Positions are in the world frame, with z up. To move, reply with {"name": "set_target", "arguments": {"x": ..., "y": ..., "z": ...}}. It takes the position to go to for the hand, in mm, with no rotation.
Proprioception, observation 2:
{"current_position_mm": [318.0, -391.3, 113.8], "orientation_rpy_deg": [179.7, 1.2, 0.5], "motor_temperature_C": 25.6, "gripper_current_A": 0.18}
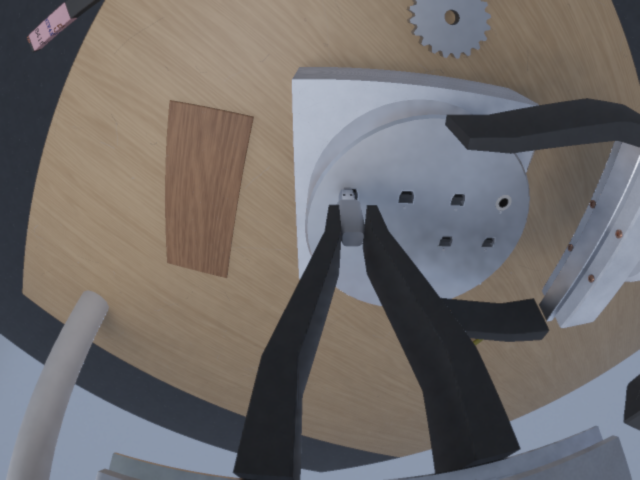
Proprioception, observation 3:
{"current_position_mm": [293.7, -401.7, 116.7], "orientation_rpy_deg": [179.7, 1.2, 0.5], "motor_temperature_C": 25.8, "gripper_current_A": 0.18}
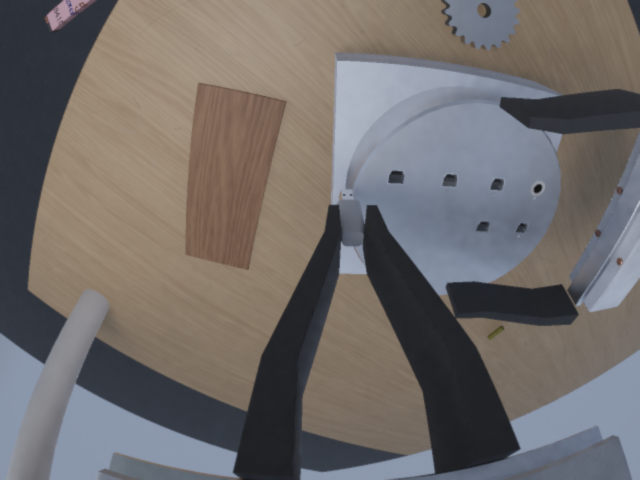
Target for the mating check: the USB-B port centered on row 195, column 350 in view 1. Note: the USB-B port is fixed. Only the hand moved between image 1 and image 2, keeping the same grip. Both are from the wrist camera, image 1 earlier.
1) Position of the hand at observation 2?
[318.0, -391.3, 113.8]

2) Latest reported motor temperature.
25.8 C

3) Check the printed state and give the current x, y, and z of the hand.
[293.7, -401.7, 116.7]
